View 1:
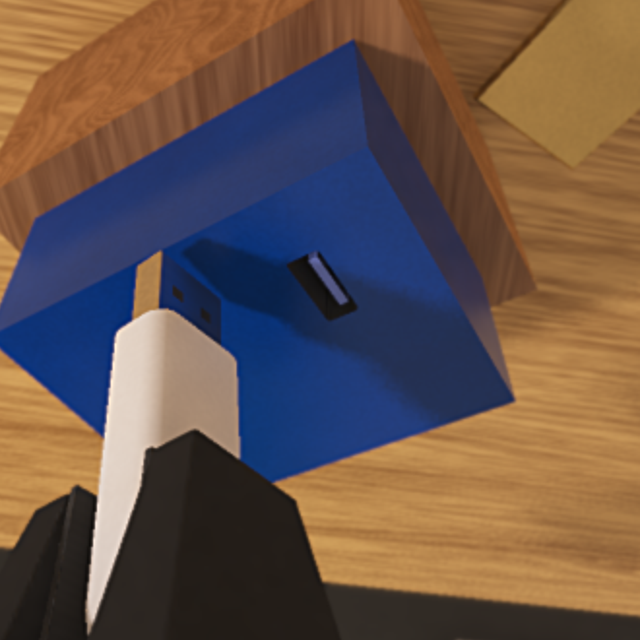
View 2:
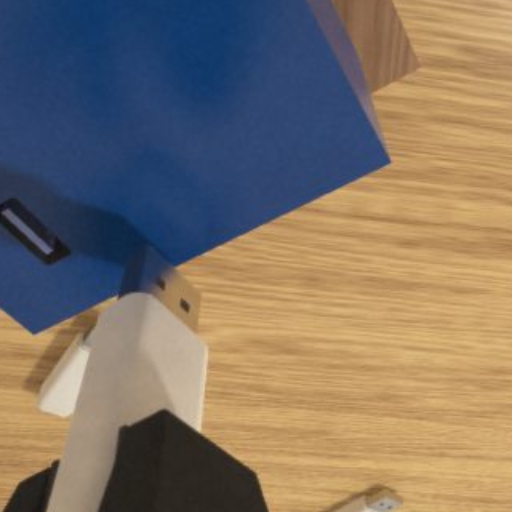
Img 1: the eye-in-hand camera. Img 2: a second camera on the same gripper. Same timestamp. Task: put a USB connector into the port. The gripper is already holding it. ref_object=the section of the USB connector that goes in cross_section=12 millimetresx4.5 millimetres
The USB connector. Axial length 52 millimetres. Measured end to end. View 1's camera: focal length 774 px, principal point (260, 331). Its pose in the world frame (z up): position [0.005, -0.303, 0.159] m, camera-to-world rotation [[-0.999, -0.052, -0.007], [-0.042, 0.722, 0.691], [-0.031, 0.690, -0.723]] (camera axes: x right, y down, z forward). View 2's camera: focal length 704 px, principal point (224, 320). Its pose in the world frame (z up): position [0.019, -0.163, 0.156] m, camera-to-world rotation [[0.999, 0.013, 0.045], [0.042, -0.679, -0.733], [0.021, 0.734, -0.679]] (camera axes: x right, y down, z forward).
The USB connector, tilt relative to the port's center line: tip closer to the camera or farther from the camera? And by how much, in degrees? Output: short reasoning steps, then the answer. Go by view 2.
Tip at (165, 275)
20 mm back along its center line: (147, 376)
If it were straight, that would be at (160, 382)
The difference has a component of 4.0 px closer to the camera
At about 4.86 px/mm, that's 4.0 / 4.86 = 0.8 mm
Its back end leans asin(0.8 / 20) = 2° that way, so its tip points farther from the camera
Final answer: farther, 2°
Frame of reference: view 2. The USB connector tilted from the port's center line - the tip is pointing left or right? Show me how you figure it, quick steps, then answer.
Tip at (165, 275)
20 mm back along its center line: (147, 376)
If it were straight, that would be at (160, 382)
The difference has a component of 13.9 px left
At about 7.76 px/mm, that's 13.9 / 7.76 = 1.8 mm
Its back end leans asin(1.8 / 20) = 5° that way, so its tip points right
Final answer: right
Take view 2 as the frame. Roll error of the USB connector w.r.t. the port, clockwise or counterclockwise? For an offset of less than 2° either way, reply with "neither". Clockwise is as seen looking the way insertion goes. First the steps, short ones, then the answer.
Across its tip, its midline runs from (137, 249) to (191, 300)
Matched to the port, that would run from (141, 247) to (187, 301)
So it's rolled about 7° counterclockwise
Final answer: counterclockwise
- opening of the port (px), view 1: (323, 287)
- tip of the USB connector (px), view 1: (180, 282)
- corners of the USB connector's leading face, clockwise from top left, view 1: (136, 265), (160, 248), (221, 298), (197, 313)
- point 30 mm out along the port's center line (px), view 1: (330, 456)
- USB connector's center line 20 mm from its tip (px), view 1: (175, 399)
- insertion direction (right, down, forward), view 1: [0.03, -0.69, 0.72]
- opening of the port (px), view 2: (31, 233)
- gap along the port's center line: 4.9 mm
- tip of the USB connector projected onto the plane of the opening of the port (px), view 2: (166, 253)
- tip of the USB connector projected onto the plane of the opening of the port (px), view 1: (183, 260)
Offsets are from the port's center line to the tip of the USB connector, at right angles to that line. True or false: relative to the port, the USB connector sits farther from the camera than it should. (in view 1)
False
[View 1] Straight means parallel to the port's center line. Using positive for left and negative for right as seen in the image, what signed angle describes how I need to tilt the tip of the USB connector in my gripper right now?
-5°
